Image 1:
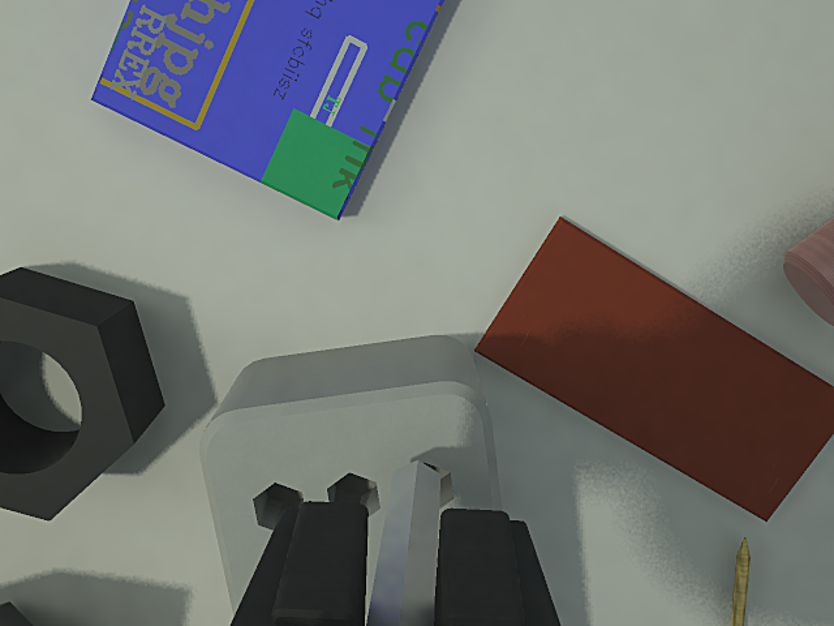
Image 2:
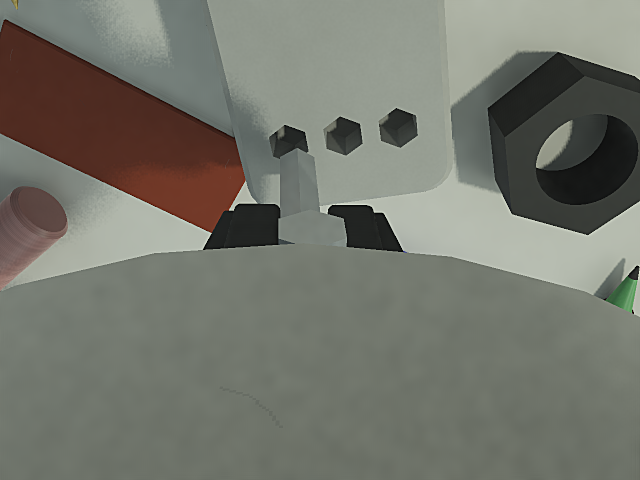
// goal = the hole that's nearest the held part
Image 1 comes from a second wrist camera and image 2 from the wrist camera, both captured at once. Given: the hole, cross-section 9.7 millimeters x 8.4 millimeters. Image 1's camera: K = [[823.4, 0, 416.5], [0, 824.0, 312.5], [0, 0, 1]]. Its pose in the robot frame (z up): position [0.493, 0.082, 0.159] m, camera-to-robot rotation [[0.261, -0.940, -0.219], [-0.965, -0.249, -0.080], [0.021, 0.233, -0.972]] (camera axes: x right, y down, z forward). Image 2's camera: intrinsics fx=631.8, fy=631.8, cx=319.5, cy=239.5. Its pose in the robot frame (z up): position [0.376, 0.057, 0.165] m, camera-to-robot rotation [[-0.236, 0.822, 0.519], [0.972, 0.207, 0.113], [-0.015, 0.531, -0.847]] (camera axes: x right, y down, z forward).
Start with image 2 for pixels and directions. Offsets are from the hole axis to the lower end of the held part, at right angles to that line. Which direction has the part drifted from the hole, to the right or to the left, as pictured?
It has drifted to the right.
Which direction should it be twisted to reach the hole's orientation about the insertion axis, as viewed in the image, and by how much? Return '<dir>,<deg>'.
counterclockwise,11
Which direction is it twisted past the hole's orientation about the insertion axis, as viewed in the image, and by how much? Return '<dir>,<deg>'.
clockwise,11
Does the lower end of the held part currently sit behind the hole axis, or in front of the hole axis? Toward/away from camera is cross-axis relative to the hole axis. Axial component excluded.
behind
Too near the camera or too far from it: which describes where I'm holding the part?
Too far from it.
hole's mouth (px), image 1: [427, 488]
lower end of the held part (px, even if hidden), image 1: [416, 483]
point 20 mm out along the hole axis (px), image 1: [432, 549]
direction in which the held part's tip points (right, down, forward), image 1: [0.05, -0.24, 0.97]
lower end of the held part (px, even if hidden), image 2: [297, 165]
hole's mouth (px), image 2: [288, 144]
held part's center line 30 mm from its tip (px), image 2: [300, 234]
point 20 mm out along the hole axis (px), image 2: [283, 184]
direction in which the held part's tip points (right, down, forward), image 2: [-0.05, -0.53, 0.85]
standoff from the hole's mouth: 5 mm
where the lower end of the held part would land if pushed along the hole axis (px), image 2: [297, 156]
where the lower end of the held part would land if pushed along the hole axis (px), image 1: [416, 471]
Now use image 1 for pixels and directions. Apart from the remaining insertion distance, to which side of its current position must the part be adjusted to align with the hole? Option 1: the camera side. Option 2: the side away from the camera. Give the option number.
2
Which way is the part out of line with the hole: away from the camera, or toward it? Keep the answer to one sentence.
It is out of line toward the camera.
